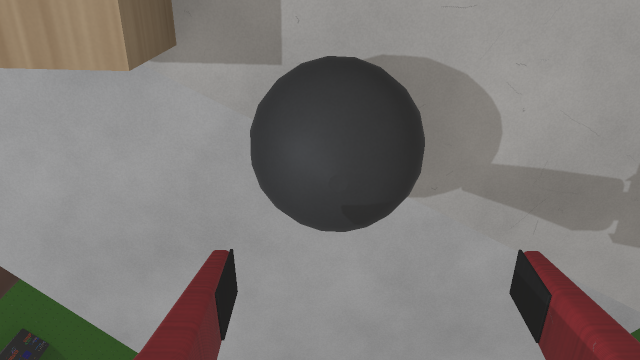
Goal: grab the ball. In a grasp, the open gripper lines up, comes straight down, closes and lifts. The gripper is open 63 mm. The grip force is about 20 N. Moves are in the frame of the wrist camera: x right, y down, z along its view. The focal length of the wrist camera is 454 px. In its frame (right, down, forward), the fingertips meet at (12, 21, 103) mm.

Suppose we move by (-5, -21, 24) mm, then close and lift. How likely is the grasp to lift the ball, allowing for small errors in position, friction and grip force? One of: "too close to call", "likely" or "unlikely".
unlikely

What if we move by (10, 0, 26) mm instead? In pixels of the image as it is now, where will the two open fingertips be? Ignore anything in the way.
(288, 252) and (510, 253)

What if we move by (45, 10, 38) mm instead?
(401, 277) and (606, 278)

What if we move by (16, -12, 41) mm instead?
(309, 206) and (509, 207)
